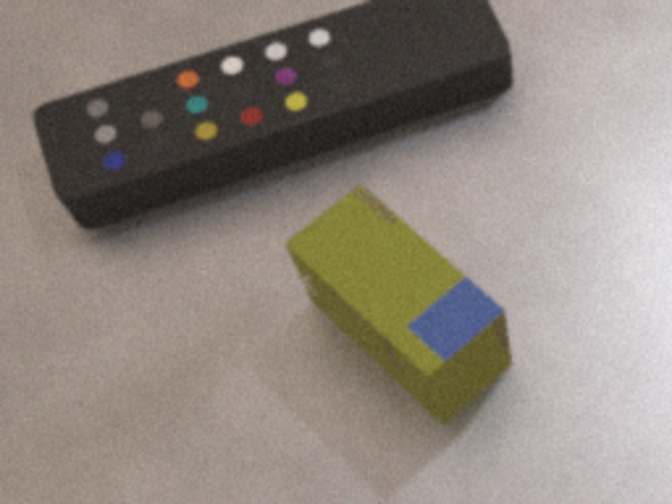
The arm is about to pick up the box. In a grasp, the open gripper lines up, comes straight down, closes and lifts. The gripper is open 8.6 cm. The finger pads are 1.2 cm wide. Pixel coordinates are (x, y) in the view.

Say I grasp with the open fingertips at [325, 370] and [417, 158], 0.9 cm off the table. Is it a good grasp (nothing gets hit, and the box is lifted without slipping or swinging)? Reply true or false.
true
